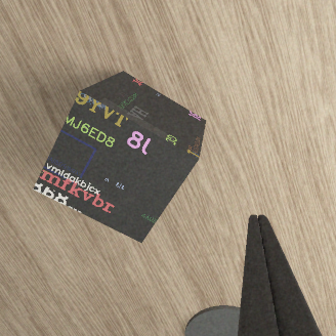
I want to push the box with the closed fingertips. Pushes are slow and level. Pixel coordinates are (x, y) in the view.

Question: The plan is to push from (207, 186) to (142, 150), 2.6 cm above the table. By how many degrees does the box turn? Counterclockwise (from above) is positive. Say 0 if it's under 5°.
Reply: 0
